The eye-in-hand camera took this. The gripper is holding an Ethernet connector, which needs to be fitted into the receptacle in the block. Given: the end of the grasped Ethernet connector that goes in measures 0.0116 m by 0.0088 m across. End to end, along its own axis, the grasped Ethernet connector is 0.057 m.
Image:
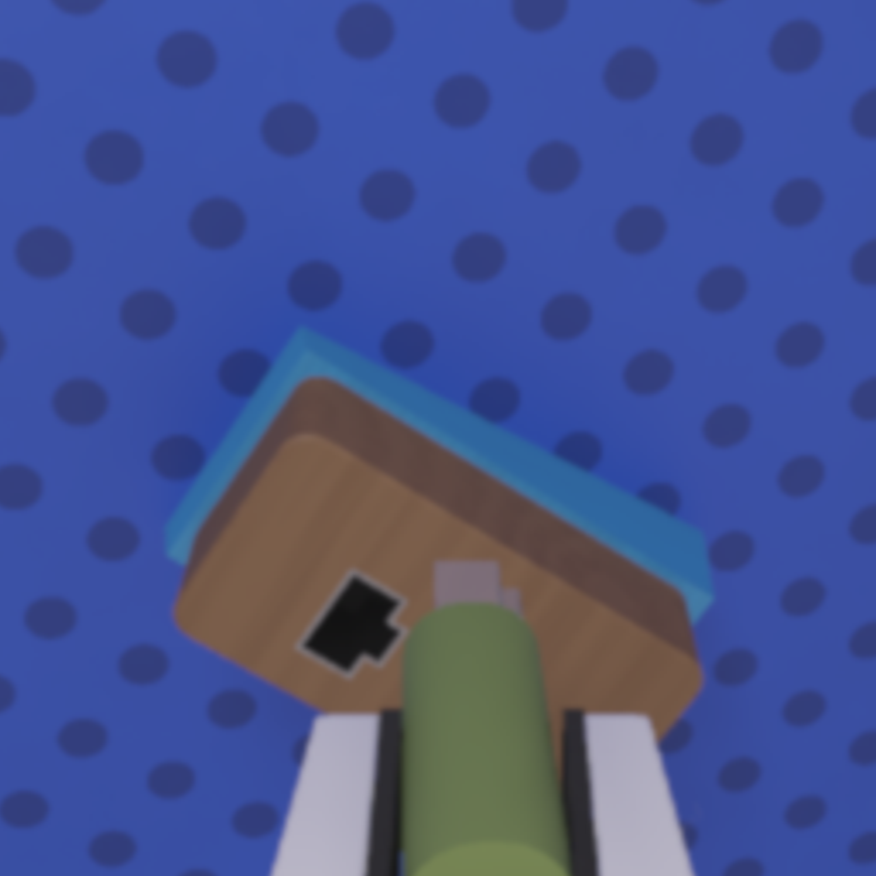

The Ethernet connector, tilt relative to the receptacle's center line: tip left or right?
Left
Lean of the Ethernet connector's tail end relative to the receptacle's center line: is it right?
Yes
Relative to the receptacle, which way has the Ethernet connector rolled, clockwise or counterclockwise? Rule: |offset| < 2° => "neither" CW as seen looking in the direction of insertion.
Counterclockwise
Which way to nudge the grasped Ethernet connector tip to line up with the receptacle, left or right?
Left
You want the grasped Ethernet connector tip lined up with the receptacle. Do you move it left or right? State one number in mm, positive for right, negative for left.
-13
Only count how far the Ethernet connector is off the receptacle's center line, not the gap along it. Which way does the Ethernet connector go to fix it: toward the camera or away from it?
Away from the camera, 16 mm.
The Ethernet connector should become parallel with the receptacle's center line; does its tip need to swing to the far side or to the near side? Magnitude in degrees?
3° to the near side
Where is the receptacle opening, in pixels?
(351, 624)
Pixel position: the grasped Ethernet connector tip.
(466, 610)
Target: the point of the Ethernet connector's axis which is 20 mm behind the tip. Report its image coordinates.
(472, 703)
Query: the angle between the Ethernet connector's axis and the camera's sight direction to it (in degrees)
26
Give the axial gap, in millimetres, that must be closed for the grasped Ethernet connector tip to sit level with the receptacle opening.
24 mm
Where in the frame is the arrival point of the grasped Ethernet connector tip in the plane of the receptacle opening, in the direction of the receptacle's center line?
(466, 512)
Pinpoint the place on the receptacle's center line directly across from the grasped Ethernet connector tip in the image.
(338, 731)
